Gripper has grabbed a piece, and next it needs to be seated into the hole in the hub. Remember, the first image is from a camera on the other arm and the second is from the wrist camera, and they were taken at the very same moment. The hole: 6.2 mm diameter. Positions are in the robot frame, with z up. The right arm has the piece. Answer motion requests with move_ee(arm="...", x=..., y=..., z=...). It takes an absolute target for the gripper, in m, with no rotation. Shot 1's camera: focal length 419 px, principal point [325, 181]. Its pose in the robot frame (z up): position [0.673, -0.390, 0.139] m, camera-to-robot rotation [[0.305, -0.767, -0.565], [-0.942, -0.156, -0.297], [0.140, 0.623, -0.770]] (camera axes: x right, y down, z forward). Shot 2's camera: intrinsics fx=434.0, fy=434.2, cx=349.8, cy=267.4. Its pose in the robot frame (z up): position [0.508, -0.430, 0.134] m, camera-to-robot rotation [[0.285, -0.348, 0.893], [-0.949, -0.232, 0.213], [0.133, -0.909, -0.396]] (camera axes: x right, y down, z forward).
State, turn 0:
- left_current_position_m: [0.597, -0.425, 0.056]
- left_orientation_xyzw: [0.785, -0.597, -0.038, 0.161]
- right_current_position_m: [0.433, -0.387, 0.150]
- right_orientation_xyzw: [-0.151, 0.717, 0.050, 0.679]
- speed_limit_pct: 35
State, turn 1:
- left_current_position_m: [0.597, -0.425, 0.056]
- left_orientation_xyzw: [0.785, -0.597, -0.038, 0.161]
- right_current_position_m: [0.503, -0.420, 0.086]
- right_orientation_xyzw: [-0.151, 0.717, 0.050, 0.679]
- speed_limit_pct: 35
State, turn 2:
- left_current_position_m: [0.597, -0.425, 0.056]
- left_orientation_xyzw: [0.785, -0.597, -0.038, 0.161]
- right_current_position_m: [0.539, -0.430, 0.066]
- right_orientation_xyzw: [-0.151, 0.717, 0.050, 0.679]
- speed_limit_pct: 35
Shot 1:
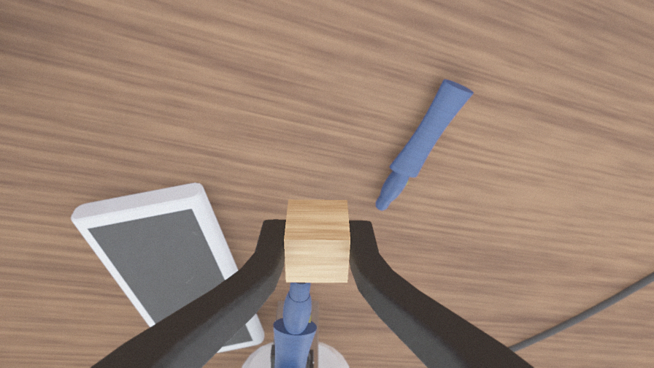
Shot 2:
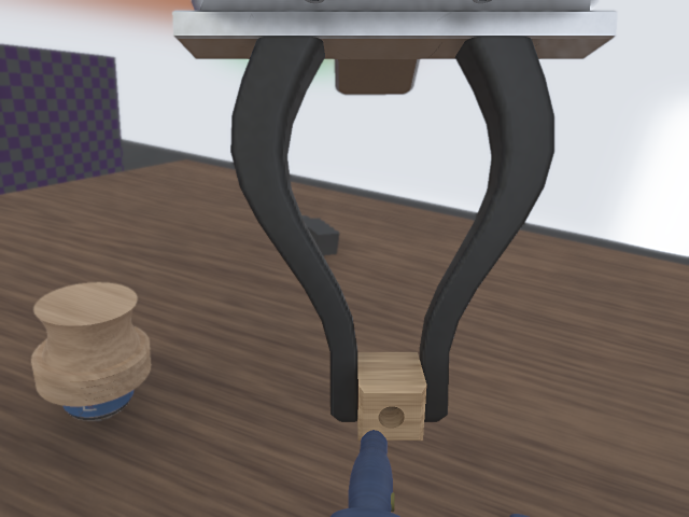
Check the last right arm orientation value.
[-0.151, 0.717, 0.050, 0.679]
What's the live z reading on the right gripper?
0.066
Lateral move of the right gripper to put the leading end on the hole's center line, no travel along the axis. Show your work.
Now at [0.539, -0.430, 0.066]
Move by [0.001, -0.004, 0.001]
x: 0.539 + 0.001 = 0.540
y: -0.430 - 0.004 = -0.434
z: 0.066 + 0.001 = 0.067
So: move_ee(arm="right", x=0.540, y=-0.434, z=0.067)
